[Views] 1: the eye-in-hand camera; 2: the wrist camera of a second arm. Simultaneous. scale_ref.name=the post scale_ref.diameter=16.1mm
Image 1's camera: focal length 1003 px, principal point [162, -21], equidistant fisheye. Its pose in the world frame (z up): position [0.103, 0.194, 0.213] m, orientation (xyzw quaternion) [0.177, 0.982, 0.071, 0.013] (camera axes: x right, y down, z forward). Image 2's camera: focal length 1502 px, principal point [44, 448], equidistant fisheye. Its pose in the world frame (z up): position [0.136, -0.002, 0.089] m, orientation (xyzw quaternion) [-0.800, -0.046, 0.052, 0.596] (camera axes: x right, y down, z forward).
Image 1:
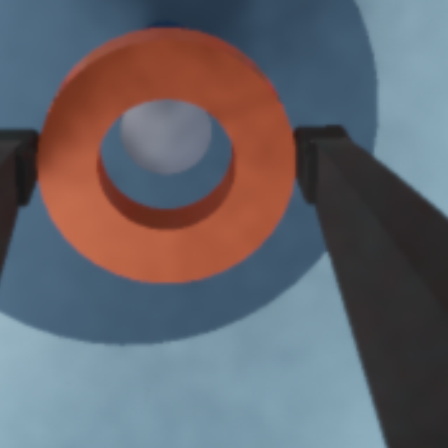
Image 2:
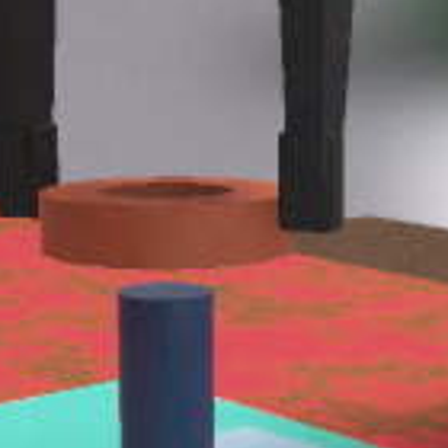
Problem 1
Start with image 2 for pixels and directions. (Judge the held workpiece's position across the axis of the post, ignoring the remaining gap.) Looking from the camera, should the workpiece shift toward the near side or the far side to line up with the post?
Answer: Near side
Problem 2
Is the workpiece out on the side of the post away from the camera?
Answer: Yes
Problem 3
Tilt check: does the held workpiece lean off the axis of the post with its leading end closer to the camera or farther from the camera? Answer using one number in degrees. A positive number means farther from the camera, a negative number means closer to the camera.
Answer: 0
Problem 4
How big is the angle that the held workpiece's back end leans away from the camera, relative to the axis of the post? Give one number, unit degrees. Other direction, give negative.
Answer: 0
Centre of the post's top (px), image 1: [166, 131]
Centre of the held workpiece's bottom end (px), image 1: [166, 147]
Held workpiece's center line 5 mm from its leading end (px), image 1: [166, 156]
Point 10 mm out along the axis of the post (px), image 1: [166, 148]
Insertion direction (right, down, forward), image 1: [0.00, -0.14, 0.99]
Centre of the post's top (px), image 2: [165, 290]
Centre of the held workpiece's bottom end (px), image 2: [166, 249]
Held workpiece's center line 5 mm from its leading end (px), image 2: [166, 219]
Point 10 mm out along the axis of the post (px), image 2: [164, 230]
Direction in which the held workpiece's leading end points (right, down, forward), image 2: [0.03, 0.96, 0.28]
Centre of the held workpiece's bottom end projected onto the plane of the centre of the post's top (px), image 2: [167, 289]
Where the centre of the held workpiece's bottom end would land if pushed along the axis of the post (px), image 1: [166, 135]
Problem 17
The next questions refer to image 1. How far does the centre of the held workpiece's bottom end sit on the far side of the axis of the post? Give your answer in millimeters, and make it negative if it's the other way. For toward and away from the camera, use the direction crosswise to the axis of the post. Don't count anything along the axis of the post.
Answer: 0.9
